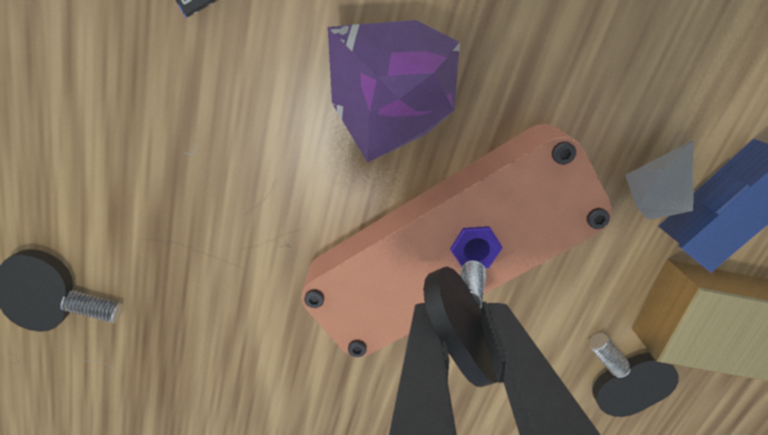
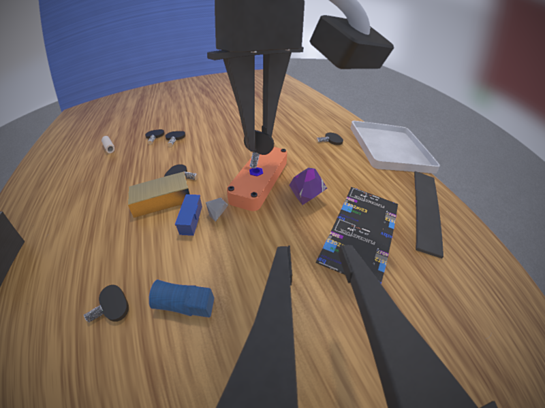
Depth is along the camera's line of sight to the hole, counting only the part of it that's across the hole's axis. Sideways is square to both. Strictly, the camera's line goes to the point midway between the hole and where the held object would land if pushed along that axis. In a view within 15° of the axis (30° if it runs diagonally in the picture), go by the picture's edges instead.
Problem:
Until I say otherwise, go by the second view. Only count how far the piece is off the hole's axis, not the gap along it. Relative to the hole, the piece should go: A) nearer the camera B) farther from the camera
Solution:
A

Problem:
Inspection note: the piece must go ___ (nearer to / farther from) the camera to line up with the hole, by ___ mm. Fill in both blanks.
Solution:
Nearer to, 6.3 mm

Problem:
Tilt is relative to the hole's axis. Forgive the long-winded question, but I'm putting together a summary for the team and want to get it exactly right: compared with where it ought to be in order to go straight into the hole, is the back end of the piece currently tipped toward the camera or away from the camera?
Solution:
Away

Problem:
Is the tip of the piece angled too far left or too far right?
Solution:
Too far left

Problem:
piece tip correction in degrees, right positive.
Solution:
13

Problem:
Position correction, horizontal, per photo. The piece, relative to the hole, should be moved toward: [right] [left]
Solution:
Right
